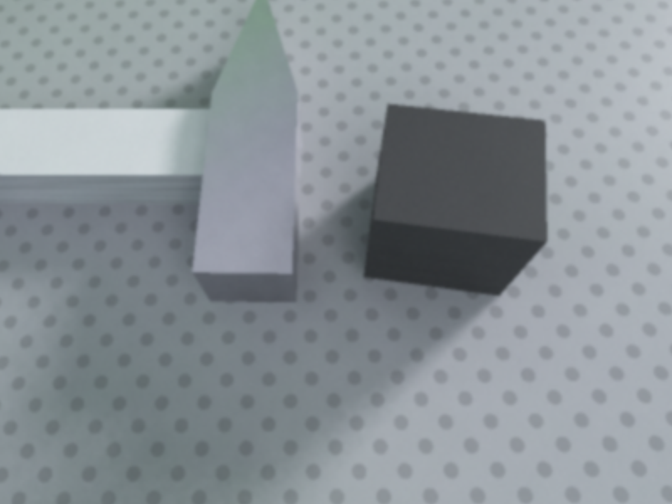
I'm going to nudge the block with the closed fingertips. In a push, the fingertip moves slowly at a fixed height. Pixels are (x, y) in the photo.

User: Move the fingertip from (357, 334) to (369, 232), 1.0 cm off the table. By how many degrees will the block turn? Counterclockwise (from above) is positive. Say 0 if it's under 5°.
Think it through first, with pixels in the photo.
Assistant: In the photo, it goes mostly up.
The center of mass is at (446, 205). Projected to the push's height, it's at (439, 223).
The push's line passes left of the center of mass.
Pushing up, left of the center of mass, turns it clockwise.
Answer: -30
